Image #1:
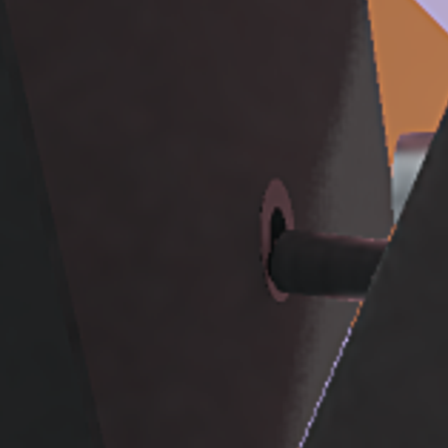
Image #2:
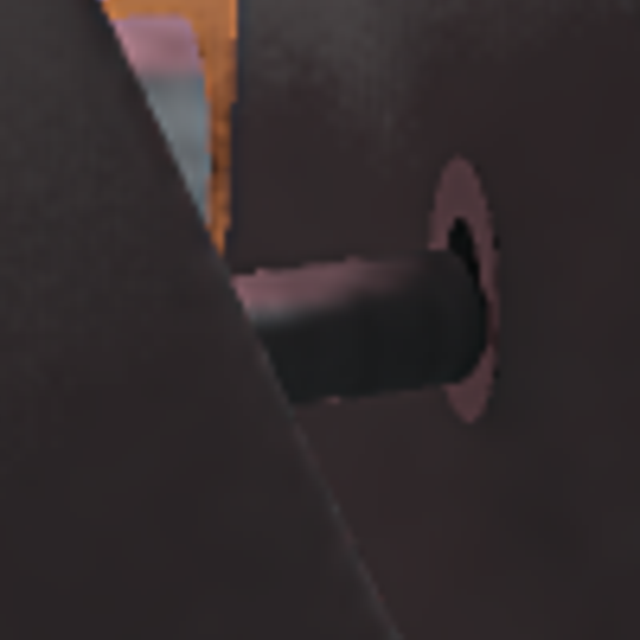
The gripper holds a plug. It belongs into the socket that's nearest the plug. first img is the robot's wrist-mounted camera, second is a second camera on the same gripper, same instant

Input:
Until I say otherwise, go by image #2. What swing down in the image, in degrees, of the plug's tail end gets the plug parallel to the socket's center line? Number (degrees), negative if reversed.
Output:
-5

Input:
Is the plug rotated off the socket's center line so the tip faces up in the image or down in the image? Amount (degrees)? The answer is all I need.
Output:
5° up

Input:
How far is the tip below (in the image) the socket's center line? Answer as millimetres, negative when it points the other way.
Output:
1

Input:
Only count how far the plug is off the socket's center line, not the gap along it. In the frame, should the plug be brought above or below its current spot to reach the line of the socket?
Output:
Above

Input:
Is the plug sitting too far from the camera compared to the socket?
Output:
No

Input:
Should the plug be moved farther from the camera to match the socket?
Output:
Yes

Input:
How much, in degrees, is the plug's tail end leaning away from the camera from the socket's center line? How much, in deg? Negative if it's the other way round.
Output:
-15

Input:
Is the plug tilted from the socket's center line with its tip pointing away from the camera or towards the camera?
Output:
Away
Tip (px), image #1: (278, 260)
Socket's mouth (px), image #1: (277, 240)
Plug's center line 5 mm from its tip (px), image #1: (351, 268)
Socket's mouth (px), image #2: (464, 289)
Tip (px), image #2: (466, 313)
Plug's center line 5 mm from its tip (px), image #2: (314, 335)
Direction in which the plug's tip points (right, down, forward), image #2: [0.94, -0.12, 0.31]
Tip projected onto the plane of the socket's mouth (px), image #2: (484, 312)
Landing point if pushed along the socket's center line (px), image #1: (270, 260)

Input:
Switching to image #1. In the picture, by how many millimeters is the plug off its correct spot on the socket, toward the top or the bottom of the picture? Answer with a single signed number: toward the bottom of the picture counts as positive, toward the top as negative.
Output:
+1 mm

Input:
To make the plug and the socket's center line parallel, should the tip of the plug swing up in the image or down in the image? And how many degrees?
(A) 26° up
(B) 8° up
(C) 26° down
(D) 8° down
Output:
D

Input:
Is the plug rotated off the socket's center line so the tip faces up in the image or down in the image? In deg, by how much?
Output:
8° up

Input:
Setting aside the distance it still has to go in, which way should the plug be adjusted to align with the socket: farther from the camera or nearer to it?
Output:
Farther

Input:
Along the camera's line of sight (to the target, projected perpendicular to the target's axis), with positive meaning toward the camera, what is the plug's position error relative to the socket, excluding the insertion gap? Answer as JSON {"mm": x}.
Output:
{"mm": 2}
